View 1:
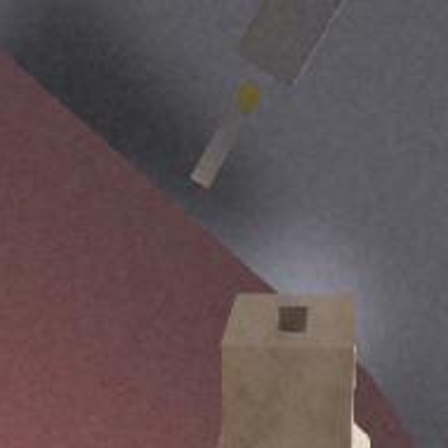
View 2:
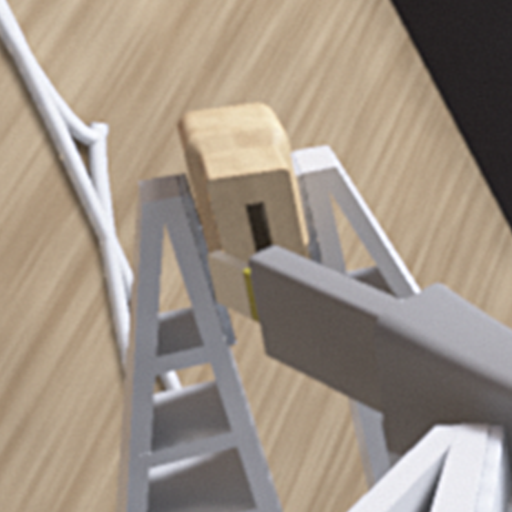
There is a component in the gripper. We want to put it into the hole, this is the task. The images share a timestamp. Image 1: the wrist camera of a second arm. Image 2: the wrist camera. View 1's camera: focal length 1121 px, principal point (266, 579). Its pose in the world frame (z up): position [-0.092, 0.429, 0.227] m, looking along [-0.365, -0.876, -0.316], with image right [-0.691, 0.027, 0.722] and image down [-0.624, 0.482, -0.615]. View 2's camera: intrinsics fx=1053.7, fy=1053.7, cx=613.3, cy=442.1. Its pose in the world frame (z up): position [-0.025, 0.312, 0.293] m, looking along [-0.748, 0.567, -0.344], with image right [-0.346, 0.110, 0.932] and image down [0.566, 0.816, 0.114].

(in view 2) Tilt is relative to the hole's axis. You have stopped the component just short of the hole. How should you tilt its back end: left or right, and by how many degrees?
Left, 31°
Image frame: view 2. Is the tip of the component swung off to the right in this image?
No.
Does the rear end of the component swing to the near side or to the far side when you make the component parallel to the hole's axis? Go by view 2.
Near side
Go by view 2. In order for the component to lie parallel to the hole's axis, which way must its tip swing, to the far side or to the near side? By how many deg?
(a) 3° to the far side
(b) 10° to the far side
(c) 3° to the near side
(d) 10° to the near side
b
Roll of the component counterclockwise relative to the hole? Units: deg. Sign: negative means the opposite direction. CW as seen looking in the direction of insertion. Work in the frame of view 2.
0
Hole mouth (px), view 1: (291, 318)
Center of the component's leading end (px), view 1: (204, 171)
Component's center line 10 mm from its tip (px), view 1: (288, 24)
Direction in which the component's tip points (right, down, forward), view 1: [-0.52, 0.67, 0.53]
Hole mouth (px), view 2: (260, 230)
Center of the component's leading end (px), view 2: (216, 276)
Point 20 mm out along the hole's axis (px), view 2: (287, 301)
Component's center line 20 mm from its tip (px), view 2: (359, 343)
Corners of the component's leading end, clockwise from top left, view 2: (206, 254), (216, 249), (226, 297), (216, 302)
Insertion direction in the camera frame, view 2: [-0.39, -0.49, 0.78]
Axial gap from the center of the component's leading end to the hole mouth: 10 mm
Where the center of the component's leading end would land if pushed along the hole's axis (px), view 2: (208, 243)
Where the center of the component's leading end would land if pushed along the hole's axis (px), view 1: (209, 319)
